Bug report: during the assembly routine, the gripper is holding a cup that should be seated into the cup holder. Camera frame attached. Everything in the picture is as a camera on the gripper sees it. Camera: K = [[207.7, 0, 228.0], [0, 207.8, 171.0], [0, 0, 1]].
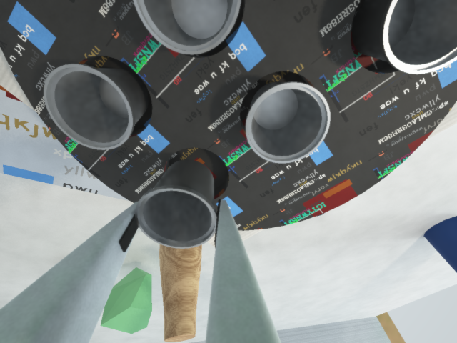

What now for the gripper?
It's lined up and straight, so guide it straight in.
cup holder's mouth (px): (196, 177)
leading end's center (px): (189, 180)
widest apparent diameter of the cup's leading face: 48 px
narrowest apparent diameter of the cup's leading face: 39 px
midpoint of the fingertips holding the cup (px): (182, 204)
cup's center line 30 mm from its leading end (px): (176, 221)
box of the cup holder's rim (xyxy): [164, 147, 229, 202]
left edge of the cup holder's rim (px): (164, 168)
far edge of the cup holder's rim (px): (189, 201)
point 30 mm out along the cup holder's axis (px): (186, 213)
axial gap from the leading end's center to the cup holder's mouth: 8.3 mm
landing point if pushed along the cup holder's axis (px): (192, 172)
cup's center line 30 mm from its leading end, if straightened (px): (176, 221)
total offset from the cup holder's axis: 4.0 mm
